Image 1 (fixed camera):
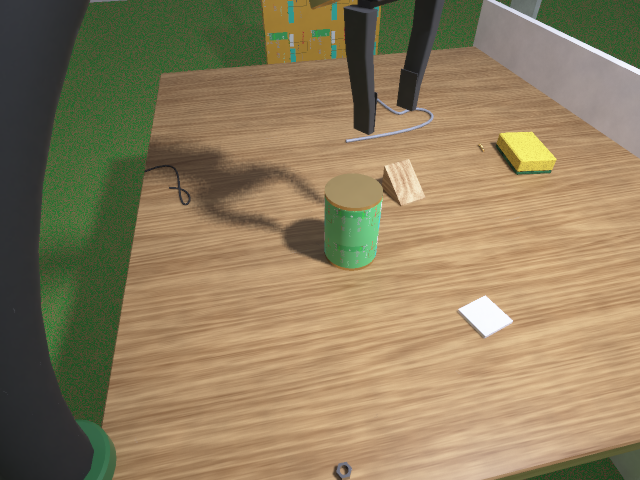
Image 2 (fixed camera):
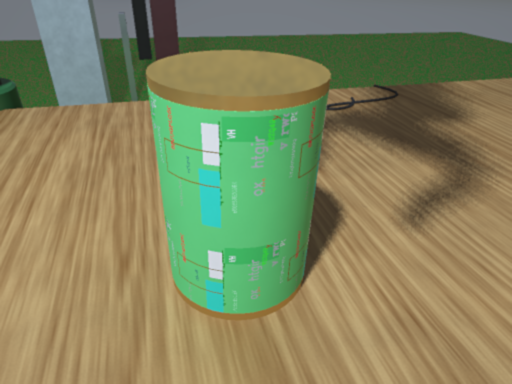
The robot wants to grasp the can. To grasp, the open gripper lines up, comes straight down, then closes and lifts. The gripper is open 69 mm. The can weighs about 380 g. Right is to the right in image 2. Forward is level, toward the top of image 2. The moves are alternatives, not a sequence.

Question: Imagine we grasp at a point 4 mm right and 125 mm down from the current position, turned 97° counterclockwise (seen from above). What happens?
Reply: A finger hits the can on the way in.

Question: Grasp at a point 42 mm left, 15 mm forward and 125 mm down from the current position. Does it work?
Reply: No.
